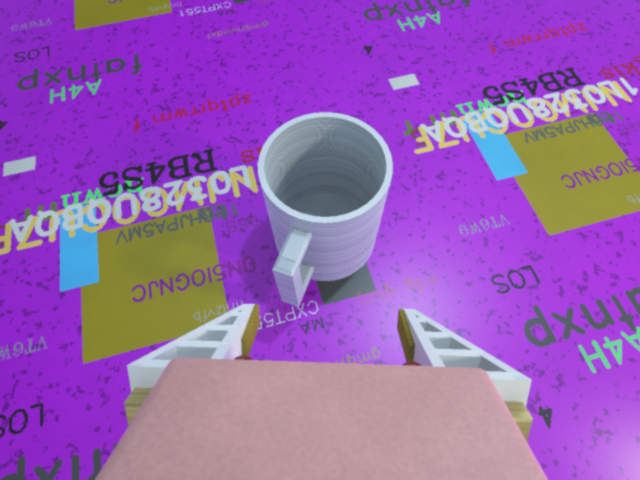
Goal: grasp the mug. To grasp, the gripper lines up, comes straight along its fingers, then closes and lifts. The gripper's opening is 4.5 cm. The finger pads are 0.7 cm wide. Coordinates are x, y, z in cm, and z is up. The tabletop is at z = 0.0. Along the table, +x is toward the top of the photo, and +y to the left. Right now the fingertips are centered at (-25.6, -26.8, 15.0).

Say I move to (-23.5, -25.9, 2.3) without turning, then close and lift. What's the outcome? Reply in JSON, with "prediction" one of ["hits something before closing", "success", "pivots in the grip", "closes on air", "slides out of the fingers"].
{"prediction": "closes on air"}
